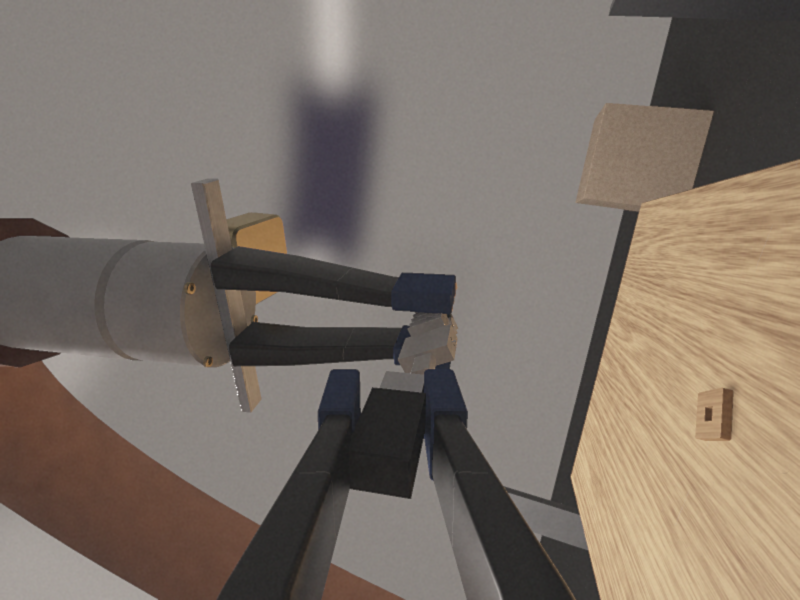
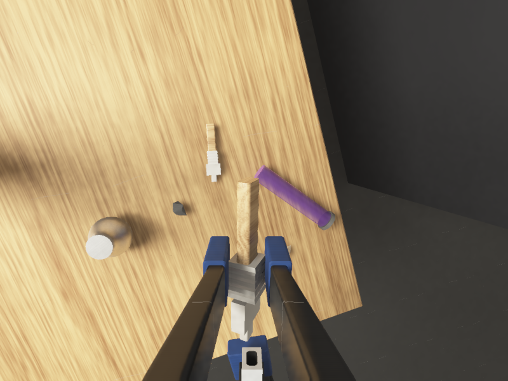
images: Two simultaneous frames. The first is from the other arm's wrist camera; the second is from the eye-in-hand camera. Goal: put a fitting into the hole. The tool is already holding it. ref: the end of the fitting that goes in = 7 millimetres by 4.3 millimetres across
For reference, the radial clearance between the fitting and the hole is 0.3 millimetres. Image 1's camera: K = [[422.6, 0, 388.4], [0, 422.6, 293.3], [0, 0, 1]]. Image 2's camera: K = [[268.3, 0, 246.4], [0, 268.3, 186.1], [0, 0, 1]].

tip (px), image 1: [421, 375]
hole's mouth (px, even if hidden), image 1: [406, 385]
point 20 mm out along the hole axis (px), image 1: [416, 350]
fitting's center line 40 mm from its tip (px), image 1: [436, 318]
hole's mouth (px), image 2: [251, 358]
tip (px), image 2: [246, 335]
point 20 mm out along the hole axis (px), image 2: [252, 322]
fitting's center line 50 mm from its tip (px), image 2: [247, 237]
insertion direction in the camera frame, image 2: [0.00, 0.97, 0.25]
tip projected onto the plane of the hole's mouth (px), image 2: [246, 352]
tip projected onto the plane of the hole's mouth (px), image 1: [416, 394]

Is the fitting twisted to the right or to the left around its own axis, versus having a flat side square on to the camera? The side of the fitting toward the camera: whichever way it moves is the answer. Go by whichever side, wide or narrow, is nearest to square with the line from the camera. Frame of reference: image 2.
left

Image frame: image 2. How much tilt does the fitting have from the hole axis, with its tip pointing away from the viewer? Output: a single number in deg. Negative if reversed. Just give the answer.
-0.1

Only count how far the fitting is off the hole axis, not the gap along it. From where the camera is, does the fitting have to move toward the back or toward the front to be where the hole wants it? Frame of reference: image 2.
front

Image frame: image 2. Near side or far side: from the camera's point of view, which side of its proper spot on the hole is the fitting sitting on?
Far side

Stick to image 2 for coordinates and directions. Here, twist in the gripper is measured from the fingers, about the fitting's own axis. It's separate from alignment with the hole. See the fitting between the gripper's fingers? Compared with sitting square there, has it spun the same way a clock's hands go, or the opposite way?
It has spun the same way as a clock's hands, by 24.2°.

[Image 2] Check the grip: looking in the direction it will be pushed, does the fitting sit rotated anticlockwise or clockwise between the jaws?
It sits rotated clockwise between the jaws.

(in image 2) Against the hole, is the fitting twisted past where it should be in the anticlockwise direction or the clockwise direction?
clockwise

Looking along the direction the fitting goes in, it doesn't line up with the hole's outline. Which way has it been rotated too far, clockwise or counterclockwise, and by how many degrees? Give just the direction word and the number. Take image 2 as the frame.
clockwise 24.2

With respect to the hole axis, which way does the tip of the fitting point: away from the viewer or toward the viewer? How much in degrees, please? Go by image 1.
away, 0.4°
